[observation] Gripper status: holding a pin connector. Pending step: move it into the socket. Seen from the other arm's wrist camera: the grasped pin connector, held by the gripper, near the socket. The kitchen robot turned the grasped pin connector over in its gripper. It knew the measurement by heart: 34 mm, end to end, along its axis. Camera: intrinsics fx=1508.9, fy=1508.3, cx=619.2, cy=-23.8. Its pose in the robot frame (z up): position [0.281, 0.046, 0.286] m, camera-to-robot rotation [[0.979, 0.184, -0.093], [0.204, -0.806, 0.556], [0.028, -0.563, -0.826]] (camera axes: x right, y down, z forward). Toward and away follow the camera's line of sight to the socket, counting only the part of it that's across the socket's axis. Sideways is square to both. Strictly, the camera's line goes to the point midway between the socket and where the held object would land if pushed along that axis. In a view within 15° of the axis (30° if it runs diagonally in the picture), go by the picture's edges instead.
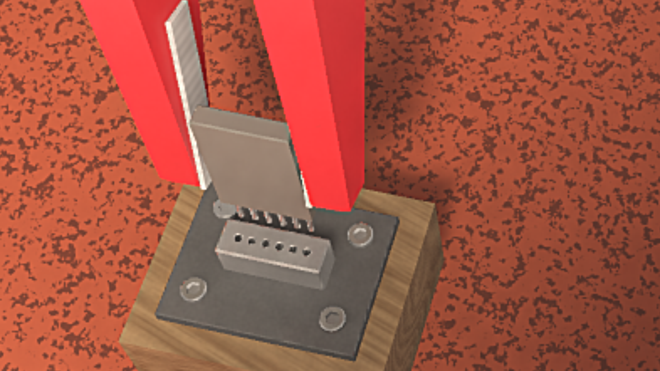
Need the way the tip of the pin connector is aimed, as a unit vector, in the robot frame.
[0.01, -0.03, -1.00]

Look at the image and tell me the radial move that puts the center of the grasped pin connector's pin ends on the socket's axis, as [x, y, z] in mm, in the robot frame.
[-1.6, -1.2, 0.0]

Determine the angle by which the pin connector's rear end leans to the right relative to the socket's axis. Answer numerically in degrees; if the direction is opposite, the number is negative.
1

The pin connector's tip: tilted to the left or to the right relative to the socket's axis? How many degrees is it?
left, 1°

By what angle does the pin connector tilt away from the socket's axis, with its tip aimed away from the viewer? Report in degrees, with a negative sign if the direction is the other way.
-1

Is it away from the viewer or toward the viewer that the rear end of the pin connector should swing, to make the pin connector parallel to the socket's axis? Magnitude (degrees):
toward, 1°

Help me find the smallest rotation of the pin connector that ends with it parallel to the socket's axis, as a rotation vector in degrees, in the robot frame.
[2, 0, 0]

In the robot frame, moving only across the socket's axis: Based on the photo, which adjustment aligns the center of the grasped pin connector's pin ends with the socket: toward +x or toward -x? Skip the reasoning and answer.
-x

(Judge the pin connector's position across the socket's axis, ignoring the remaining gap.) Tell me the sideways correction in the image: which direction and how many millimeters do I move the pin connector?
Left, 2.0 mm

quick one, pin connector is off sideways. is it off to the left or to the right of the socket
to the right

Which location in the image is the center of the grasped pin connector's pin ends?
(276, 221)

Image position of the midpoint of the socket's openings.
(272, 244)

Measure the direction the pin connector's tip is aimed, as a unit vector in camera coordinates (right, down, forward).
[-0.03, 0.59, 0.81]

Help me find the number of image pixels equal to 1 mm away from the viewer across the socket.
5.1

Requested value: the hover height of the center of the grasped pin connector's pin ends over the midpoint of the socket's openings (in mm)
7.7 mm

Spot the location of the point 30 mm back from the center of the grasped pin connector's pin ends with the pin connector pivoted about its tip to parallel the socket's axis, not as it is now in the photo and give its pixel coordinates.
(245, 140)

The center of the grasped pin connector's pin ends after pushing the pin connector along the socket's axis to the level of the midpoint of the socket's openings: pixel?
(283, 240)
